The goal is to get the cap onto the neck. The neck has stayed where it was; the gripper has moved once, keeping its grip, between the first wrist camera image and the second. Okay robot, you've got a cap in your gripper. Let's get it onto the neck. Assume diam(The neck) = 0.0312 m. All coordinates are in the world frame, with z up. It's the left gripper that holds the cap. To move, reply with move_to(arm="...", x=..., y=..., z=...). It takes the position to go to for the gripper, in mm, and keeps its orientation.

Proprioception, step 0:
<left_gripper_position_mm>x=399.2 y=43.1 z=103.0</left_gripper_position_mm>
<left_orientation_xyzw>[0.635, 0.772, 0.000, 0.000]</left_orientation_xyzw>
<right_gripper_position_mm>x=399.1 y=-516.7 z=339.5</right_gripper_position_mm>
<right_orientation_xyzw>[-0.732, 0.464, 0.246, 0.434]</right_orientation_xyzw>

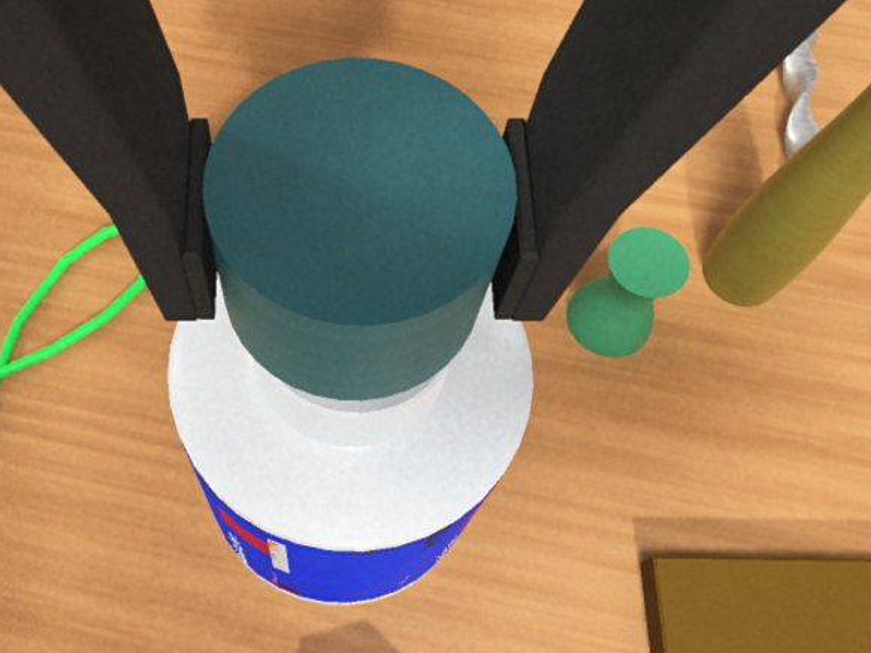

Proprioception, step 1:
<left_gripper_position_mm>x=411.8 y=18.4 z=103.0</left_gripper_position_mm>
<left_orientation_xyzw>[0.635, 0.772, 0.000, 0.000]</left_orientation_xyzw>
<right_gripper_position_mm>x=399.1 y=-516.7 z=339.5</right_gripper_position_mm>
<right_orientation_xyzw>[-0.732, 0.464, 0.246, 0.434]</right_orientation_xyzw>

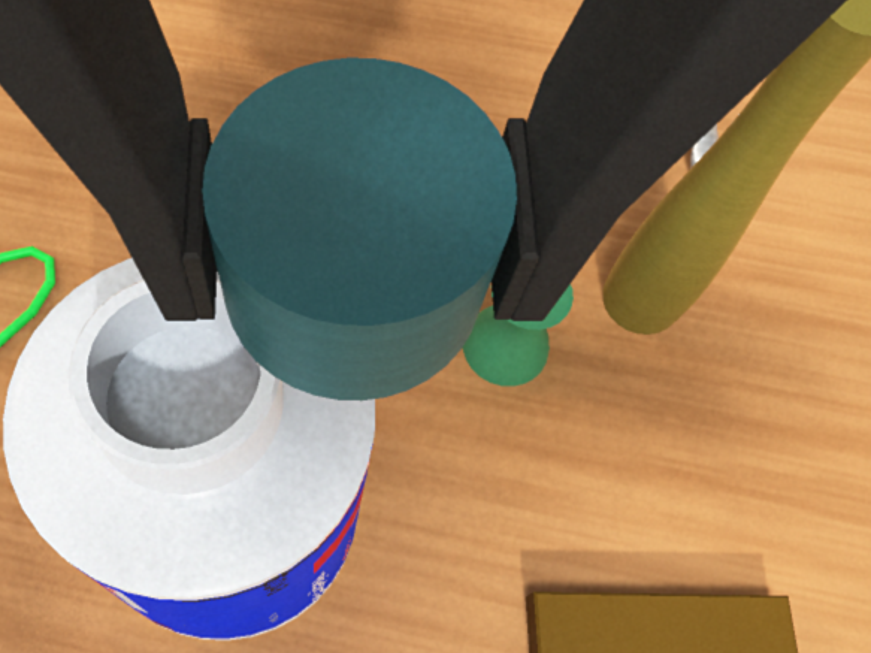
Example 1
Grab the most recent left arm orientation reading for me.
[0.635, 0.772, 0.000, 0.000]
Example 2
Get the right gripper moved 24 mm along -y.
move_to(arm="right", x=399.1, y=-540.7, z=339.5)
